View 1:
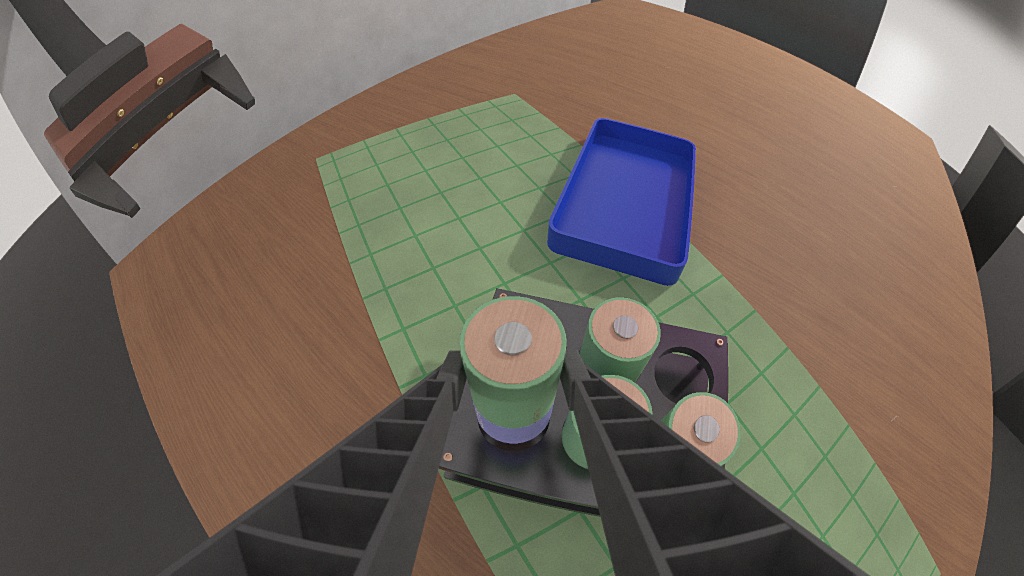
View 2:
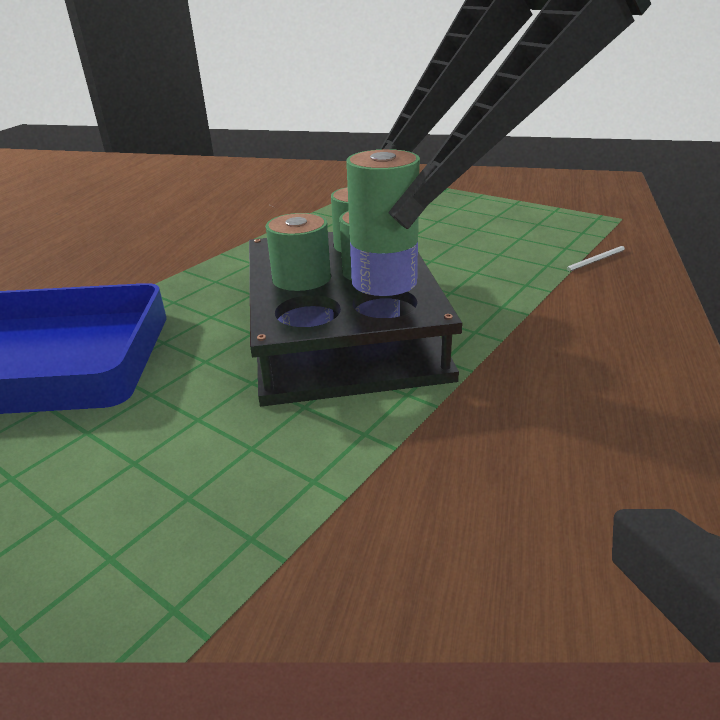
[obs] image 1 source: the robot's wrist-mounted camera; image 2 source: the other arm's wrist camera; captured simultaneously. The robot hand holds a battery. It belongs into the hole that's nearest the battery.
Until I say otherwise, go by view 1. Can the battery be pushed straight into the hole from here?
Yes. It's lined up and straight, so slide it straight in.
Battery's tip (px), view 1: (513, 407)
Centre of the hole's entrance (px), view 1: (513, 416)
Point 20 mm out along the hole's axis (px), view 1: (513, 401)
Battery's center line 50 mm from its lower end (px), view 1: (513, 355)
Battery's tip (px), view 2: (384, 281)
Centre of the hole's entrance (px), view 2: (384, 302)
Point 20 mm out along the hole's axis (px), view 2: (384, 266)
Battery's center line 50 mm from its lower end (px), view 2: (383, 182)
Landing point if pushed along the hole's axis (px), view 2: (384, 302)
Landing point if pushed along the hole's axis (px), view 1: (513, 416)
